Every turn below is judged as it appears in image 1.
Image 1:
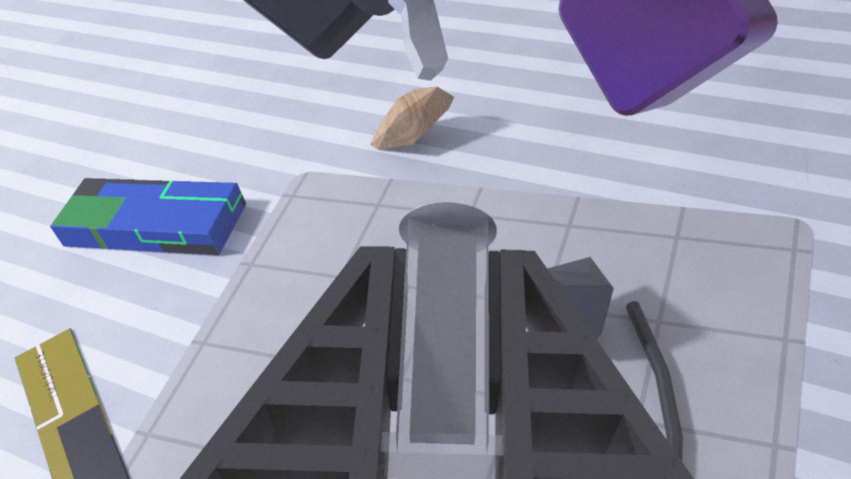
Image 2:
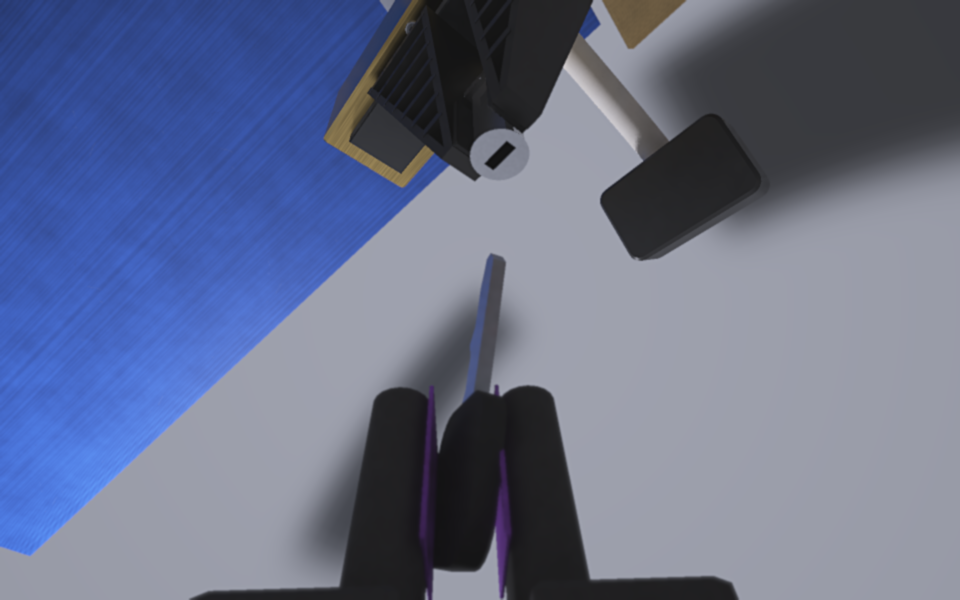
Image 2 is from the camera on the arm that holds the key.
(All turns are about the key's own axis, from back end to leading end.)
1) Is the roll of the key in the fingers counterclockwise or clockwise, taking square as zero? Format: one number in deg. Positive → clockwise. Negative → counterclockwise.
-17.4
